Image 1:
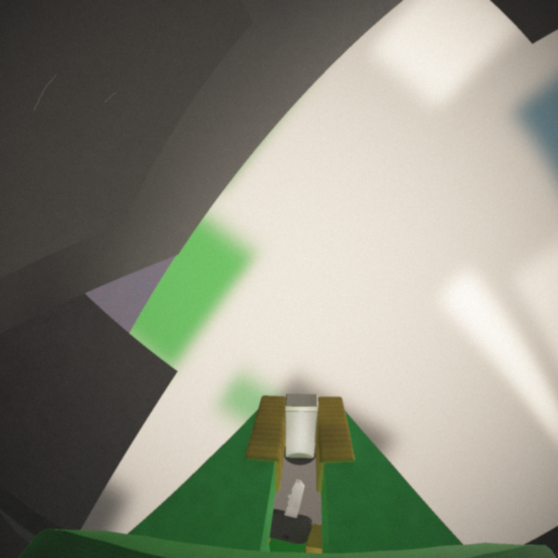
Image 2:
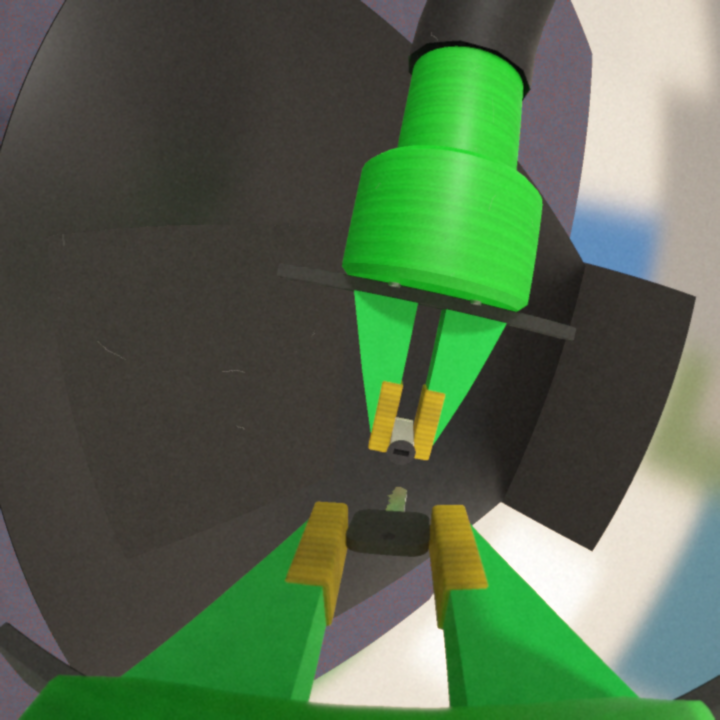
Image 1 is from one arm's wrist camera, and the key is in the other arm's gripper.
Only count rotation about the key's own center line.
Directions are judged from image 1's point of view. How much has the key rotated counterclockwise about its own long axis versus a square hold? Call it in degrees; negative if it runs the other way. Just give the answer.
1
